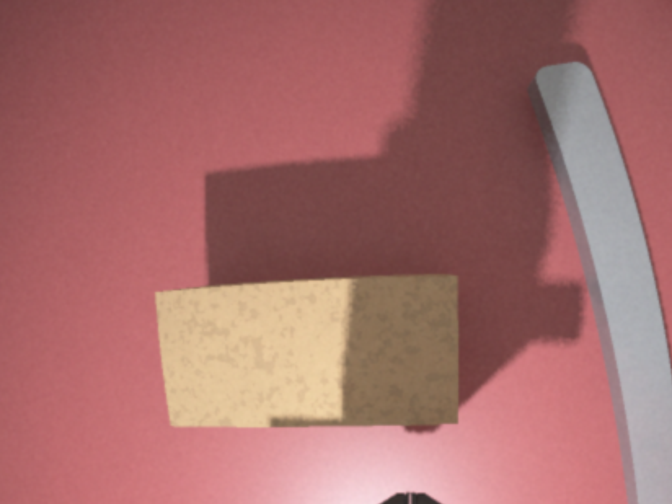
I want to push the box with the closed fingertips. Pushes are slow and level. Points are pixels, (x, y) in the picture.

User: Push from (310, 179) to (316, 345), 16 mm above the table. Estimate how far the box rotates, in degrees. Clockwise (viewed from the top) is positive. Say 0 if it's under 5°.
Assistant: 0
